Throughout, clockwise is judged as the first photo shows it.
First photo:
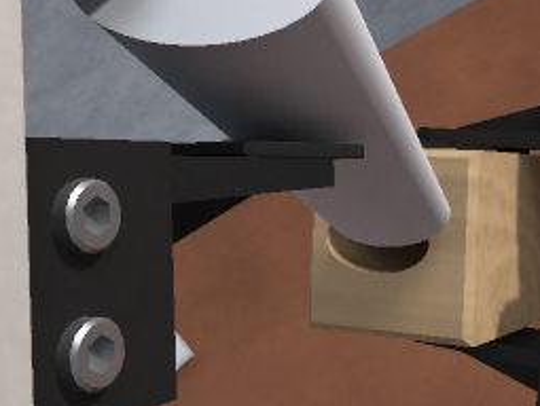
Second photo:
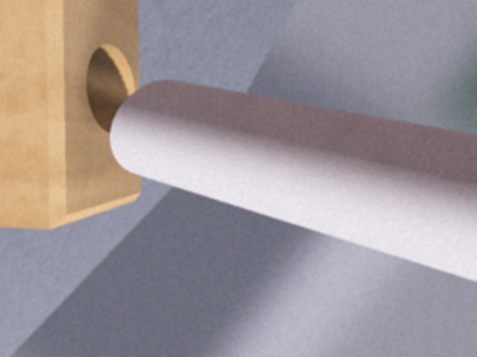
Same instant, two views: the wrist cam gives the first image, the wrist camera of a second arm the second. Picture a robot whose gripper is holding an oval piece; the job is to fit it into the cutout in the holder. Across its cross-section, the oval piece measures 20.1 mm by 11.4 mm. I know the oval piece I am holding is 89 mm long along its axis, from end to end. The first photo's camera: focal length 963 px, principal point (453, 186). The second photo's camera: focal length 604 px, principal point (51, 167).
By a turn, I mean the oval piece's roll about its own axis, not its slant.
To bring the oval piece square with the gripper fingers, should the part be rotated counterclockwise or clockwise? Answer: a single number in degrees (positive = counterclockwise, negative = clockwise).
2

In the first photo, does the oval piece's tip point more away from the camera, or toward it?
Away
